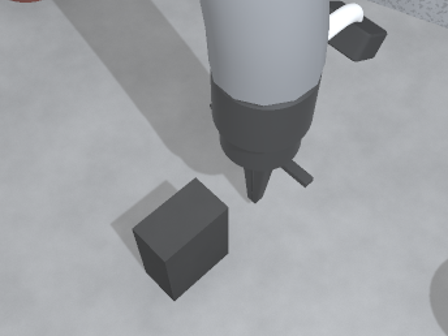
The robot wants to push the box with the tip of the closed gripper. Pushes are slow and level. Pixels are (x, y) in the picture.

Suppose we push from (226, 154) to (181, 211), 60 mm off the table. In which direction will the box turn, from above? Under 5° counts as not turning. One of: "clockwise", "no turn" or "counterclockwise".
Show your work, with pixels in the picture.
In the picture, it goes mostly down.
The center of mass is at (184, 242). Projected to the push's height, it's at (182, 231).
The push's line passes left of the center of mass.
Pushing down, left of the center of mass, turns it counterclockwise.
Answer: counterclockwise
